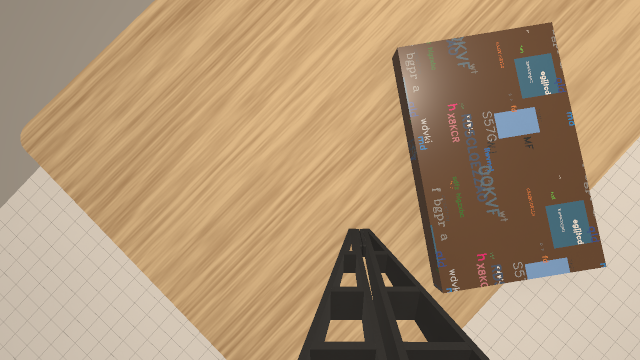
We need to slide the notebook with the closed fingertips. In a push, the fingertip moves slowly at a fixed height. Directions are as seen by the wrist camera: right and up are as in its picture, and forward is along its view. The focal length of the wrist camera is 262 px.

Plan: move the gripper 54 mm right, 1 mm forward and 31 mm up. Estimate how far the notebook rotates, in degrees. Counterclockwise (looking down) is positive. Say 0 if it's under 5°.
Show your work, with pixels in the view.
The push goes from (358, 234) to (457, 175).
In the view, it goes mostly right.
The center of mass is at (492, 155).
The push's line passes through the center of mass.
Pushing right, through the center of mass, slides it with almost no turn.
Answer: 0

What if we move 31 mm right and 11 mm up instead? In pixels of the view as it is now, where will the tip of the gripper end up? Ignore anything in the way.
(416, 214)

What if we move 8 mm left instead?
(344, 234)

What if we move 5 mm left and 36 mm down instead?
(349, 300)

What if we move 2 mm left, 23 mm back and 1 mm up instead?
(362, 241)
